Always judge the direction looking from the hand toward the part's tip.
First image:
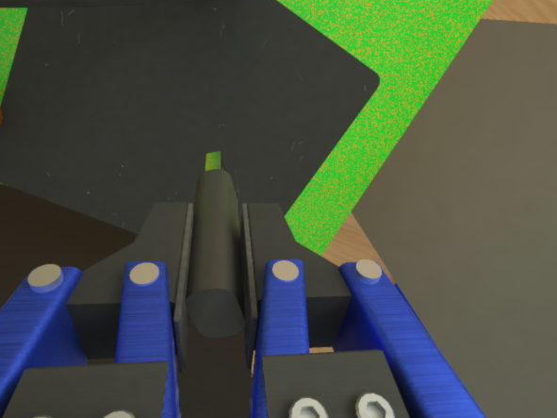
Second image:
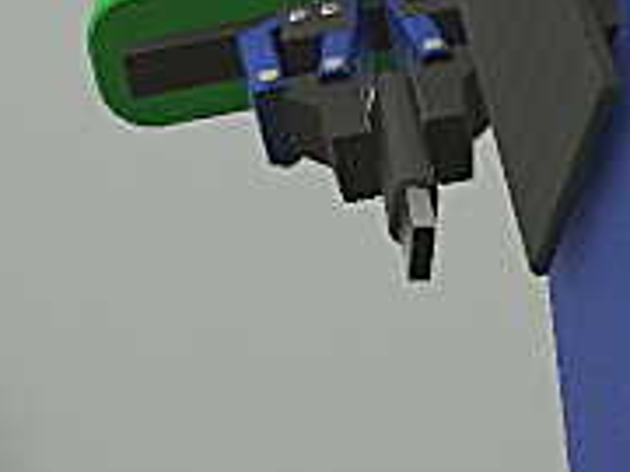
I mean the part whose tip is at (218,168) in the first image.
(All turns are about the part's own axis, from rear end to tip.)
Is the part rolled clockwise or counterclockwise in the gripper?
counterclockwise
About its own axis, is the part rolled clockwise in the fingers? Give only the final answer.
no
